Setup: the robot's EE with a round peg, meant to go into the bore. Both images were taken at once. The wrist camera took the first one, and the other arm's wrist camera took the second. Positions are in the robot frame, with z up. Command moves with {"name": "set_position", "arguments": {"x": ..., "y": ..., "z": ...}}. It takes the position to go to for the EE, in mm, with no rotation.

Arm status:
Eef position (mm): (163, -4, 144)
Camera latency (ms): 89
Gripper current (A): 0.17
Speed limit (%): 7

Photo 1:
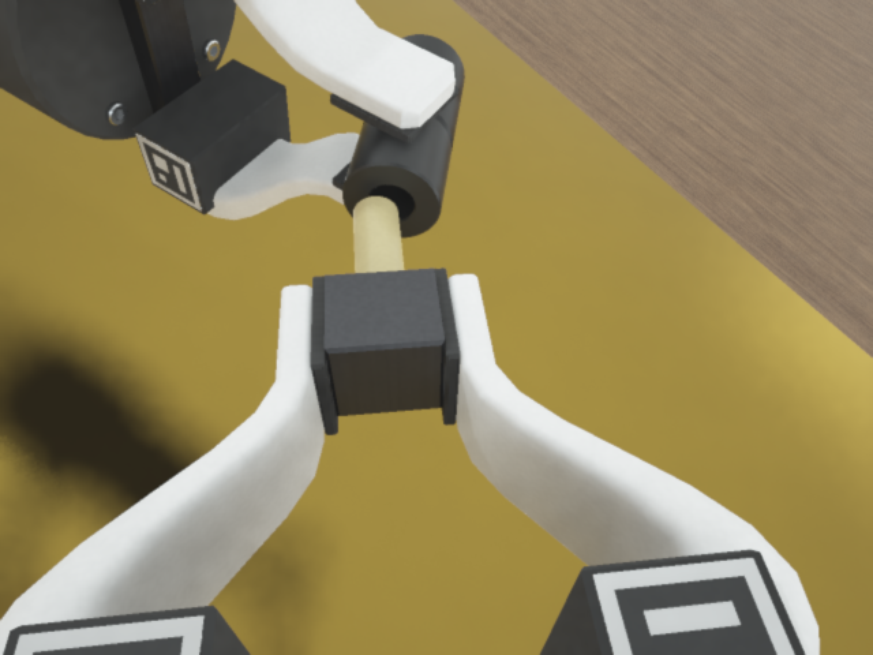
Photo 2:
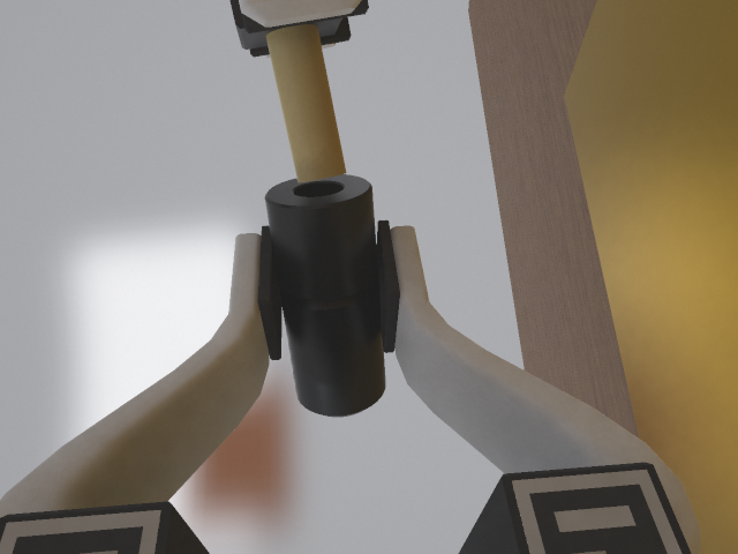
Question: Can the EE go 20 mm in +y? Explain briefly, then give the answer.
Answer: Now at (163, -4, 144)
Move by (0, 20, 0)
x: 163 + 0 = 163
y: -4 + 20 = 16
z: 144 + 0 = 144
=> {"name": "set_position", "arguments": {"x": 163, "y": 16, "z": 144}}
